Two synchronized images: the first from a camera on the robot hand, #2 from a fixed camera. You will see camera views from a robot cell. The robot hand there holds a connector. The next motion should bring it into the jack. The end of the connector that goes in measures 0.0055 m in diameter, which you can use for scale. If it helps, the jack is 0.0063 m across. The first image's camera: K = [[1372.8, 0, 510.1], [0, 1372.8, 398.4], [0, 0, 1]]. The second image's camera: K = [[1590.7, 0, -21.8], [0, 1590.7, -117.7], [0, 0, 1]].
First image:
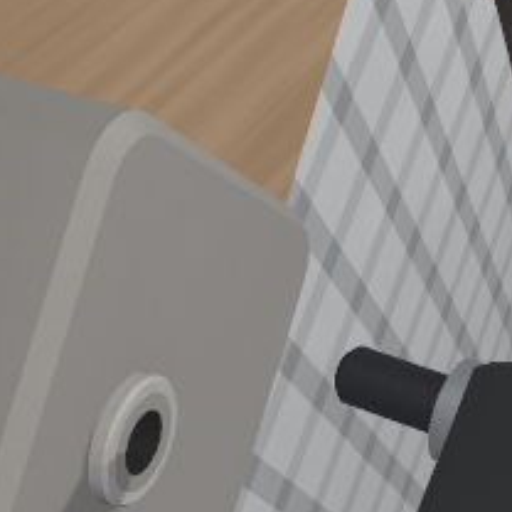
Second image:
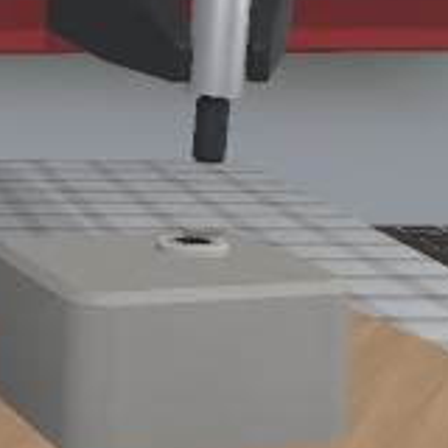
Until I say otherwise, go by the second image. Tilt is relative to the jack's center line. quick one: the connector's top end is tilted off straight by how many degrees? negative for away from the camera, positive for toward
-5°

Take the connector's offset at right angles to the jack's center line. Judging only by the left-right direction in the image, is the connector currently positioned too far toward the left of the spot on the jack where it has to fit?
No

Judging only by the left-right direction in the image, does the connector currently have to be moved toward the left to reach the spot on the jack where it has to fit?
Yes

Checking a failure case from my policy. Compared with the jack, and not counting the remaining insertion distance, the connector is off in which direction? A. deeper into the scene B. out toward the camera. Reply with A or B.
B

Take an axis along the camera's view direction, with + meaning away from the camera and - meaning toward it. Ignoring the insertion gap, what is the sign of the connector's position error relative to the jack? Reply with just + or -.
-

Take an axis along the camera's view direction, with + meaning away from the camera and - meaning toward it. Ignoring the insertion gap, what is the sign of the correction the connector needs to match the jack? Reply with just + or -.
+

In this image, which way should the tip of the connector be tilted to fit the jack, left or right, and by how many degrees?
Right, 3 degrees

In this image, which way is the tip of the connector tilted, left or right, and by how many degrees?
Left, 3 degrees
